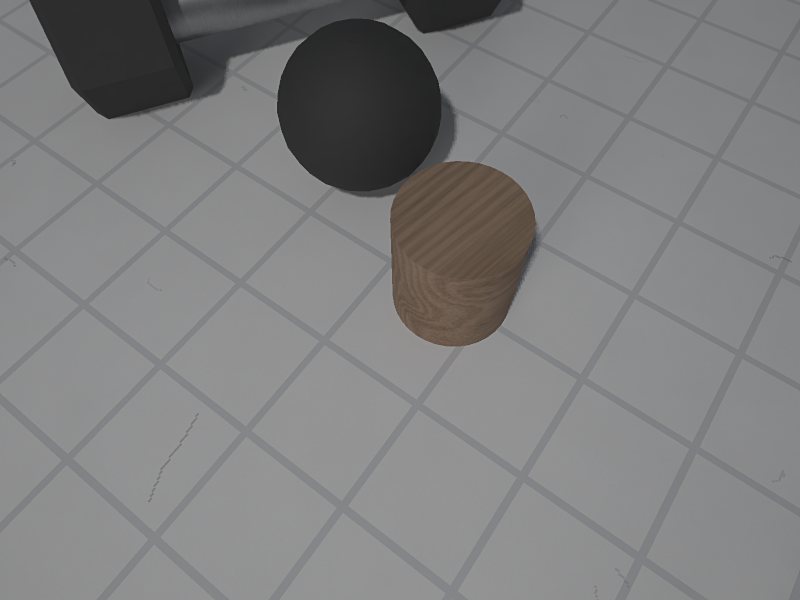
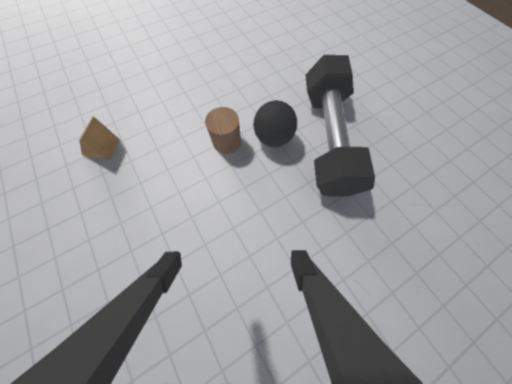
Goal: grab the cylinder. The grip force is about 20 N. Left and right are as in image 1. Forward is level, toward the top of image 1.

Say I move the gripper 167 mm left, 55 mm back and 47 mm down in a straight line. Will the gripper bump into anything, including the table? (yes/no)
no
